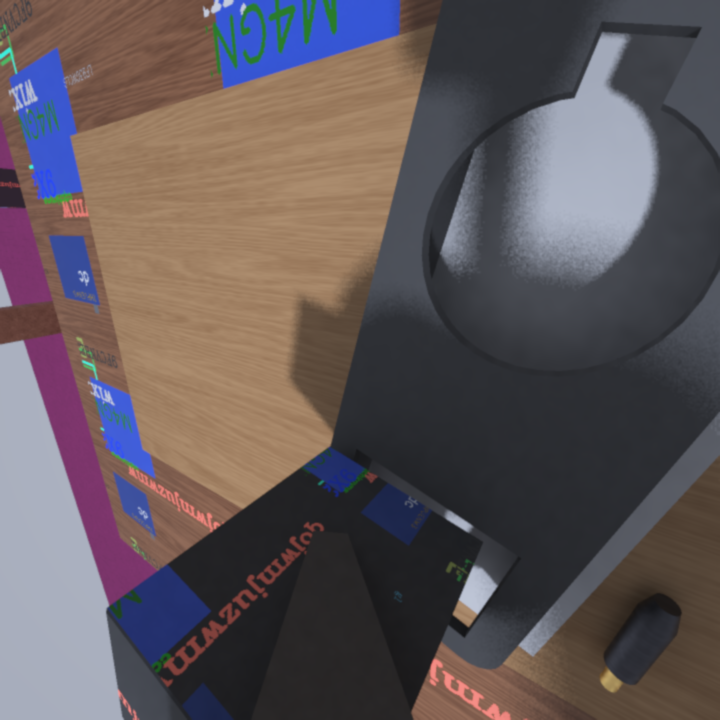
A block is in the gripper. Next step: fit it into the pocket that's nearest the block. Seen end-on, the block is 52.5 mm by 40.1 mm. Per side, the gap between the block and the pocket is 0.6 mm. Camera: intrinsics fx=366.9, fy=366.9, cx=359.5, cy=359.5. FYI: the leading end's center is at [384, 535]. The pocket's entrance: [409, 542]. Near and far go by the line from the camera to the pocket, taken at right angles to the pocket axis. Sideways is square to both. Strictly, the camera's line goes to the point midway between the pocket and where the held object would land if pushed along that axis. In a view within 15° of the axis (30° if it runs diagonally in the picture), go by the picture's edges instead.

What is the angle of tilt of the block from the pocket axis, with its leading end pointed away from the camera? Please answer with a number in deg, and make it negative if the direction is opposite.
2
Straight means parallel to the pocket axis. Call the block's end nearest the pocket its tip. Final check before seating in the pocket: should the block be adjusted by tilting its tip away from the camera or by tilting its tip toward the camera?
It should be adjusted by tilting its tip 2° toward the camera.
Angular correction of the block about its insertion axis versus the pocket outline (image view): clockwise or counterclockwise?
clockwise
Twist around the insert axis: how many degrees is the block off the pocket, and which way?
3°, counterclockwise
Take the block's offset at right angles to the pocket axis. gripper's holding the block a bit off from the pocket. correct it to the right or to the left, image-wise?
to the right
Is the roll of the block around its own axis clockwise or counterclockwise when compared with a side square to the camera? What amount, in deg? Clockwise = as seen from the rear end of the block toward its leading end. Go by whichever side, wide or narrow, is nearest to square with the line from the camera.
14 degrees counterclockwise
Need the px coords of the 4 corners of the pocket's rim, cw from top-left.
[356, 448], [521, 558], [464, 638], [332, 531]
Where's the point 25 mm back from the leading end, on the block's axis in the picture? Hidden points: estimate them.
[337, 594]
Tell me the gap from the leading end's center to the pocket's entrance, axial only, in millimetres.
3
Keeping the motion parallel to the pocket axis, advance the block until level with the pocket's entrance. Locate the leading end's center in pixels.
[388, 529]
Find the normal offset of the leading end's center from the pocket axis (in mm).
8
